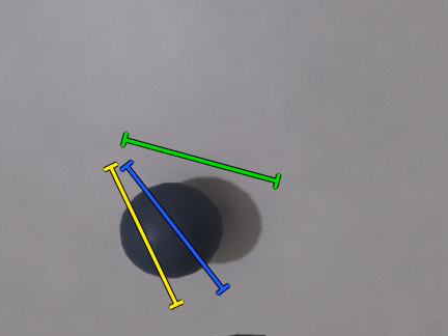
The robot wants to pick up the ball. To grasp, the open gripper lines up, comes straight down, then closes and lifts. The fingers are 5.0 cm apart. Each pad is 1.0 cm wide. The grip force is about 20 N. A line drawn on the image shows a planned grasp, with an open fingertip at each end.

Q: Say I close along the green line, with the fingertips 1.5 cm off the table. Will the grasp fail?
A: Yes
